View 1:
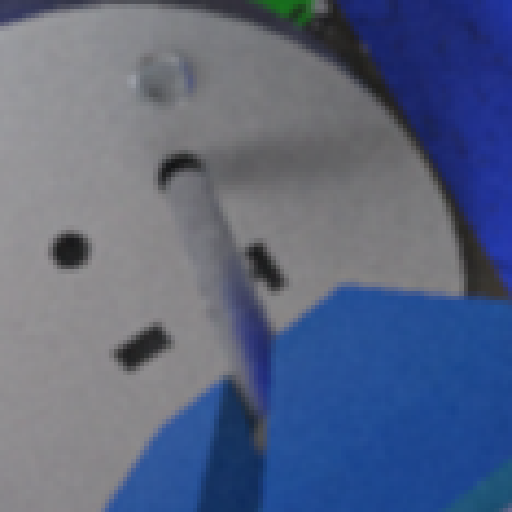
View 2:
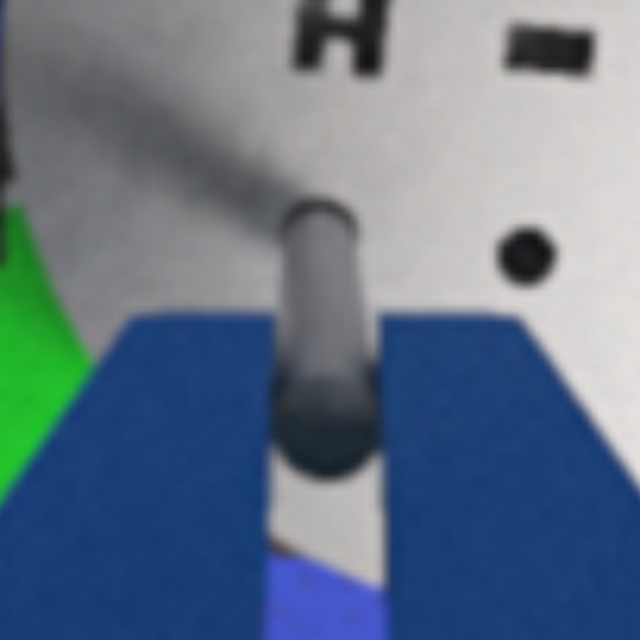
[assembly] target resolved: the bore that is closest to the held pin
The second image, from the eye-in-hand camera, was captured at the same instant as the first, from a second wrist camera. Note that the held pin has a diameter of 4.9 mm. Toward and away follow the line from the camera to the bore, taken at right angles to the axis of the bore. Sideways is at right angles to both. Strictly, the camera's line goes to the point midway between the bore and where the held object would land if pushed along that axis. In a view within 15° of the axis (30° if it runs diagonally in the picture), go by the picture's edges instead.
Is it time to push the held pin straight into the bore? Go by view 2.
Yes. It's lined up and straight, so guide it straight in.
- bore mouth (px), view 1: (181,177)
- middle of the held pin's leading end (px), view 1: (187,192)
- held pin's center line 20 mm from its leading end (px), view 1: (220,271)
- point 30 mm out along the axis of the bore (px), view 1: (232,295)
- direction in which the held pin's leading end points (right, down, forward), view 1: [-0.17, -0.38, 0.91]
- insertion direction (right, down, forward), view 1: [-0.18, -0.38, 0.91]
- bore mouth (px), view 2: (319,236)
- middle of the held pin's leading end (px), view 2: (319,247)
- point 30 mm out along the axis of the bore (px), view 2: (318,321)
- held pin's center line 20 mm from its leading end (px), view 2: (322,303)
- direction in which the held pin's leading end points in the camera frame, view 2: [-0.01, -0.07, 1.00]
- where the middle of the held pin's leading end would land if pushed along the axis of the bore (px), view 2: (319,236)
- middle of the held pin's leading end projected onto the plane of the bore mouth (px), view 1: (181,177)
